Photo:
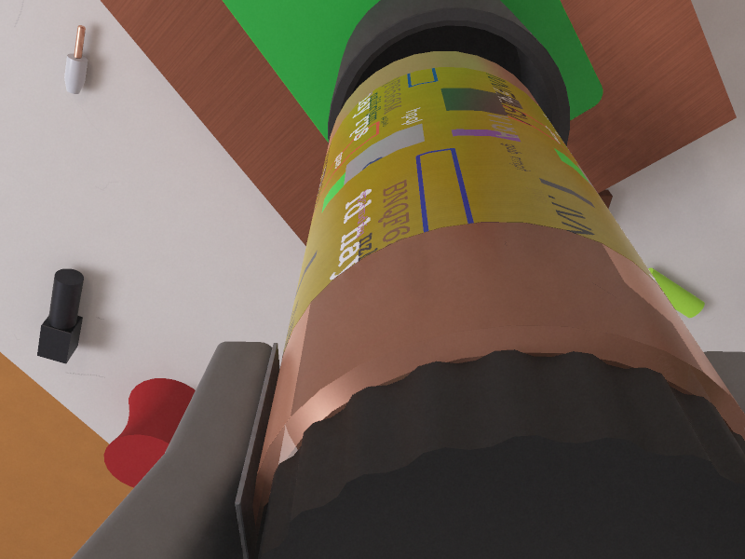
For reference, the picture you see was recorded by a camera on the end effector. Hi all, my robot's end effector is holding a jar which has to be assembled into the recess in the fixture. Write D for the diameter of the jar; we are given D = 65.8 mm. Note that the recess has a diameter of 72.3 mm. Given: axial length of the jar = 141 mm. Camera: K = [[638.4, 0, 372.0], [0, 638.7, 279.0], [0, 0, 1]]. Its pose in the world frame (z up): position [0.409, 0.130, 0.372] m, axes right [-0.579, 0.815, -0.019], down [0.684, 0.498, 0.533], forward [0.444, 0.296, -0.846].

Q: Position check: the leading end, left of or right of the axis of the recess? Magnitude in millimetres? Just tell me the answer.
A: Left, 5.0 mm
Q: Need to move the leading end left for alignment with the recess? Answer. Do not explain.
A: No
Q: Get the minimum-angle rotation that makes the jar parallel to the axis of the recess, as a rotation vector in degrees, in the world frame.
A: [0, 0, 0]
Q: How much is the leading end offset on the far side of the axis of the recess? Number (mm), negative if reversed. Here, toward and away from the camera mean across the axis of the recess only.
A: -5.1
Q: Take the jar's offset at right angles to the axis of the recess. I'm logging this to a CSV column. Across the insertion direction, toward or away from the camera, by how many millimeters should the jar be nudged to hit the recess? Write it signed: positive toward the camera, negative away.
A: -5.1
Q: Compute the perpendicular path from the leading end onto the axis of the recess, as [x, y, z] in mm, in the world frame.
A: [-0.5, 7.1, 0.0]
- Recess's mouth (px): [447, 137]
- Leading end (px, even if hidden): [437, 162]
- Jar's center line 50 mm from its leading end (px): [451, 244]
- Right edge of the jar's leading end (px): [540, 139]
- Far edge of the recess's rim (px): [465, 226]
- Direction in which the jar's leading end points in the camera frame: [0.02, -0.53, 0.85]
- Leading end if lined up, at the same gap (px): [456, 174]
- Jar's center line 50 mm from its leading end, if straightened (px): [451, 244]
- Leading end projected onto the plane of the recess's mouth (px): [430, 126]
